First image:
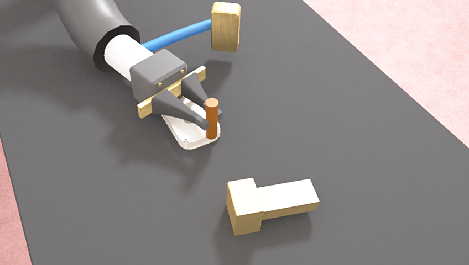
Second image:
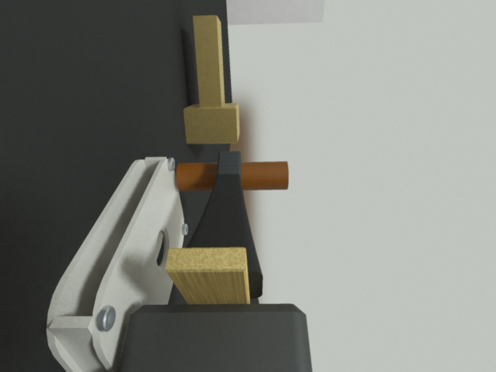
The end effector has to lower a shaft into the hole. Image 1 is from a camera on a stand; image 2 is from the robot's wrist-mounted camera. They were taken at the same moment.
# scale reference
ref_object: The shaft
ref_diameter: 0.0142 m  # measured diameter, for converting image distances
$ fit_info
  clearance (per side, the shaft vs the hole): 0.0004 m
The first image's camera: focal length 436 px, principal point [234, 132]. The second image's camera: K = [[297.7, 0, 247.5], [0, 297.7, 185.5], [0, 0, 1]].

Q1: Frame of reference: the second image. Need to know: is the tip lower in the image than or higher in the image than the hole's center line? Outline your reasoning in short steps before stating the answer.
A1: Tip at [179, 177], hole at [163, 248]
Gap along the axis ≈ 1.7 mm
Pushed straight in, it lands at [176, 177]
Its miss has a component of 70.0 px toward the top of the picture
Scale that way ≈ 2.17 px/mm
Offset = 70.0 / 2.17 = 32.3 mm
=> higher
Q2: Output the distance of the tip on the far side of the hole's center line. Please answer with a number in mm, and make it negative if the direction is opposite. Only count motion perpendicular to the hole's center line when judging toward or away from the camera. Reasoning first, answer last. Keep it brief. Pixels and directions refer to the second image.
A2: The second image: tip at [179, 177], hole at [163, 248]
The first image: tip at [211, 135], hole at [189, 118]
Let g be the gap along the axis, d the offset away from the second image's camera, and s the offset downward in the second image
s ≈ -32.3 mm
In the second image it looks 6.6 mm out along the axis: 0.96 g + 0.29 d + 0.04 s = 6.6
In the first image it looks -20.3 mm out along the axis: 0.69 g - 0.7 d + 0.2 s = -20.3
Solving: g = 1.7 mm, d = 21.5 mm
=> 21.5
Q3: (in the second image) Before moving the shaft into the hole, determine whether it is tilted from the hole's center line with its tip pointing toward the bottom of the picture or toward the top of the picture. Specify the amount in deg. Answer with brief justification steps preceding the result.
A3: Tip at [179, 177]
50 mm back along its center line: [279, 175]
If it were straight, that would be at [279, 175]
The difference has a component of 0.0 px toward the bottom of the picture
At about 2.0 px/mm, that's 0.0 / 2.0 = 0.0 mm
Its tail end leans asin(0.0 / 50) = 0° that way
=> 0°
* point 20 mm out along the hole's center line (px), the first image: [188, 107]
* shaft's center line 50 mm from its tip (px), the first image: [211, 105]
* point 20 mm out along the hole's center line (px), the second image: [210, 247]
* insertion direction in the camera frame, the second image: [-1.00, 0.02, 0.02]
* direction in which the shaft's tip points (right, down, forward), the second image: [-1.00, 0.02, 0.02]
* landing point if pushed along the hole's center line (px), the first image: [211, 135]
